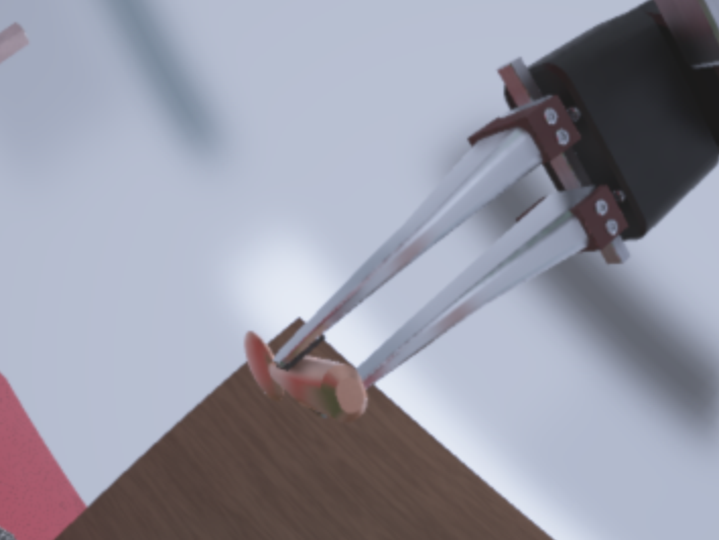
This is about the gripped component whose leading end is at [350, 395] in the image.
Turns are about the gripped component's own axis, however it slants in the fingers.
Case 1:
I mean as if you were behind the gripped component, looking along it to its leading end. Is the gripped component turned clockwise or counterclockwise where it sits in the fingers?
counterclockwise
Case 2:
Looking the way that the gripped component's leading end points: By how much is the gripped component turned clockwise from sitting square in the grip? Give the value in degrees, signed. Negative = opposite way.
-18
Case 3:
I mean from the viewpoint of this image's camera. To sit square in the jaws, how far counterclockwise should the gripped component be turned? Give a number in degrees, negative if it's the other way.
+18
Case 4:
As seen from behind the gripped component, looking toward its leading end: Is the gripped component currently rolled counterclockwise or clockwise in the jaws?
counterclockwise
